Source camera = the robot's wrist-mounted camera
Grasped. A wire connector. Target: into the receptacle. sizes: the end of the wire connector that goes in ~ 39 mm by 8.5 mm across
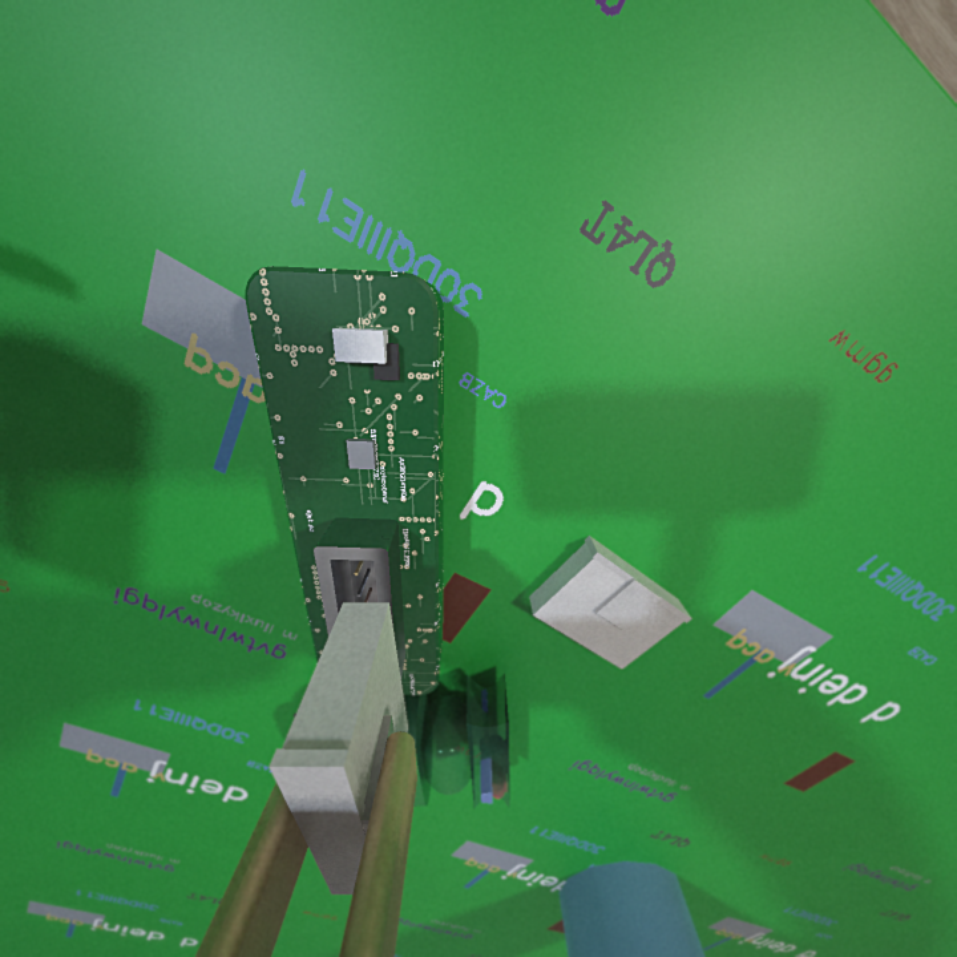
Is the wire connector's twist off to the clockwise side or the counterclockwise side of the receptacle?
counterclockwise
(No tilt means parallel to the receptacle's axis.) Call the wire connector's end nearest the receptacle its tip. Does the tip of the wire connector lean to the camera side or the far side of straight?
It leans to the camera side, by 3°.
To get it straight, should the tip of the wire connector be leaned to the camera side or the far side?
Lean it 3° to the far side.
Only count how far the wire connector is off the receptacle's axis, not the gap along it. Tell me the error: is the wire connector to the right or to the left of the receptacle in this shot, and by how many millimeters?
To the right, 6.6 millimeters
